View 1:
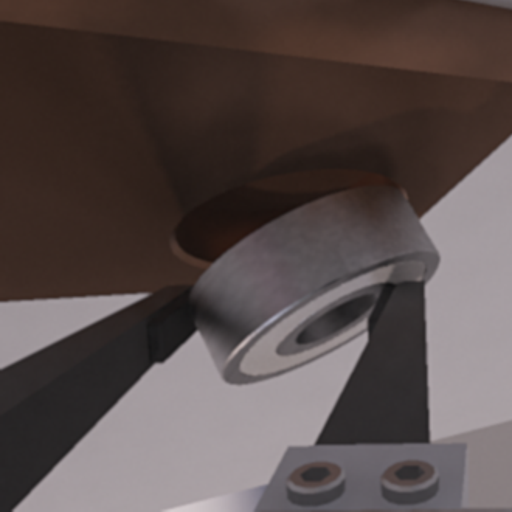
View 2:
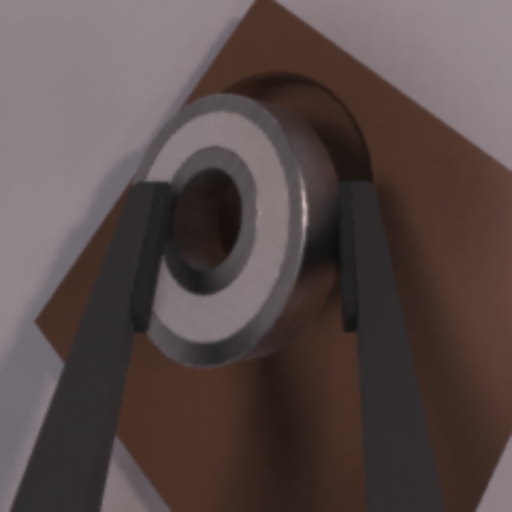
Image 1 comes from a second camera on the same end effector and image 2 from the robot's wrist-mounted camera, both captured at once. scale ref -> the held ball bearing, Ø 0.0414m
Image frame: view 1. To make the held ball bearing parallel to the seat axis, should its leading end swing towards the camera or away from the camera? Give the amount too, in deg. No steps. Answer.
Away, 1°
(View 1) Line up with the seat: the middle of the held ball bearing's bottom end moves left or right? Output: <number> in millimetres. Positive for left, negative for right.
0.5
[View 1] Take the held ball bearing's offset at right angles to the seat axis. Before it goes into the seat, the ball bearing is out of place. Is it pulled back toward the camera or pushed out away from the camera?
Pulled back
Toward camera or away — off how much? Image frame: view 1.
6.4 mm toward the camera.
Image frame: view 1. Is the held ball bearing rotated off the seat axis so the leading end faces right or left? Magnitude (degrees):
Left, 16°
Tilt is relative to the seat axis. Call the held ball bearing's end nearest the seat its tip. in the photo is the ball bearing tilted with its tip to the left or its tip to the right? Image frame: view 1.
left
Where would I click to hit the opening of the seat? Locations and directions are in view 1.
(293, 225)
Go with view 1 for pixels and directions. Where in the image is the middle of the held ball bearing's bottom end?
(302, 254)
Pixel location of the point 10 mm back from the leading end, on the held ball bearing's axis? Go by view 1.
(328, 302)
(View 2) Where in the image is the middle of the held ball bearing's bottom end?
(249, 218)
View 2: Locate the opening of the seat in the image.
(271, 181)
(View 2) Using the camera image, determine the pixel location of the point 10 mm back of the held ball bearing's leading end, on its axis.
(218, 217)
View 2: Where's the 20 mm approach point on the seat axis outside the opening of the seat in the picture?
(238, 182)
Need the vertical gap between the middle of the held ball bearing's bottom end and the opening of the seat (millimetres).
8.6 mm
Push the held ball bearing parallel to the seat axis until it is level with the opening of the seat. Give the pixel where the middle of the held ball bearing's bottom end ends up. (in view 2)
(263, 216)
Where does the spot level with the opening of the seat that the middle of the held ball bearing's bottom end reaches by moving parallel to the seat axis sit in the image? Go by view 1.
(294, 211)
